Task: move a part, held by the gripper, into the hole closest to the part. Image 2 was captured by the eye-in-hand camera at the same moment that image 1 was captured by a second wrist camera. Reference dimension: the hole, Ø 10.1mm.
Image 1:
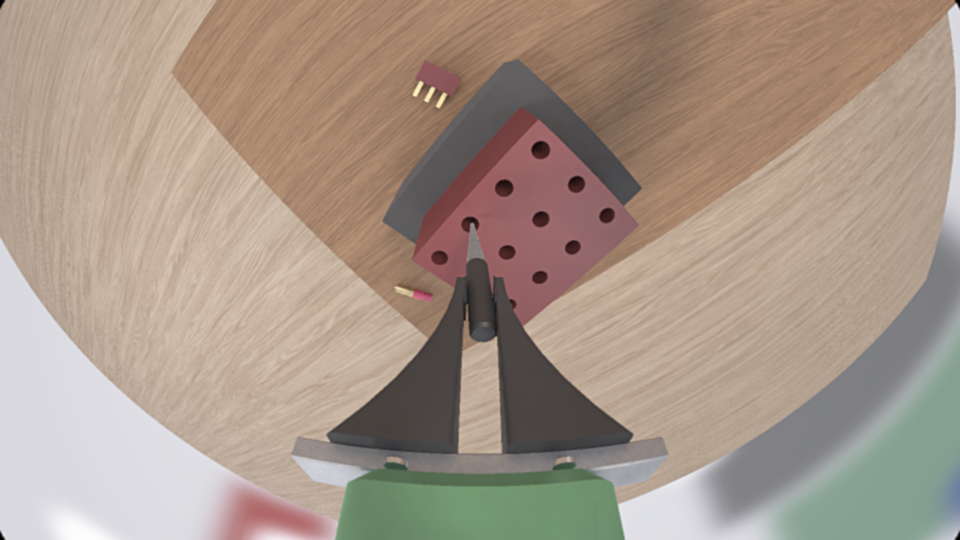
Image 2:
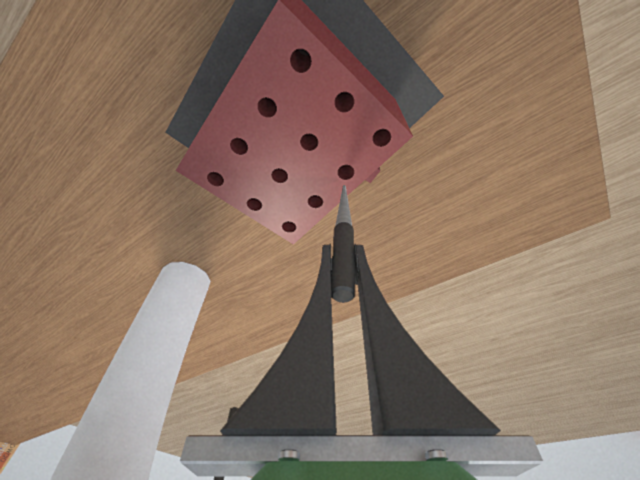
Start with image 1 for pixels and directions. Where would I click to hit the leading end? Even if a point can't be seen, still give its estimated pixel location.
[472, 224]
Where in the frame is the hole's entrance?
[470, 224]
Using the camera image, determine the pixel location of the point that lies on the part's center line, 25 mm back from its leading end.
[474, 248]
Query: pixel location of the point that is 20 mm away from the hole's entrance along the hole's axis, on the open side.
[470, 241]
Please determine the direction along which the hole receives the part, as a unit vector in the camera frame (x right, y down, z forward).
[-0.03, -0.55, 0.83]
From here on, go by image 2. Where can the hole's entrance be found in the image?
[345, 172]
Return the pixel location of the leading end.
[344, 186]
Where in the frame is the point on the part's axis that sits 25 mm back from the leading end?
[343, 211]
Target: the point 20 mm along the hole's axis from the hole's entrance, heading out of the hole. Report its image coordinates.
[347, 190]
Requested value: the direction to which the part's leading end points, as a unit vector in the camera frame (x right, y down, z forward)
[0.07, -0.65, 0.76]
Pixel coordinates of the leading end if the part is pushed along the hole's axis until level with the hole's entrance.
[343, 178]
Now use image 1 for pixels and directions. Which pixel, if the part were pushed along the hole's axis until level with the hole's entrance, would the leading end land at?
[472, 217]
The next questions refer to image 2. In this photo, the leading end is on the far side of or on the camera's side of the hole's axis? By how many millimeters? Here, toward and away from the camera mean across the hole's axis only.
4.1 mm to the far side
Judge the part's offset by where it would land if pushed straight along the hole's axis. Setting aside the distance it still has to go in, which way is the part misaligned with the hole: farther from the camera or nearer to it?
Farther
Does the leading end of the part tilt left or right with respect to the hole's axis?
right
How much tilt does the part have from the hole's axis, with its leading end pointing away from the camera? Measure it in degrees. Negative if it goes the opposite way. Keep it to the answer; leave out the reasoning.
1
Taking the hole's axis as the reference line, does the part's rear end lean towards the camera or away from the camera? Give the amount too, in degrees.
1° towards
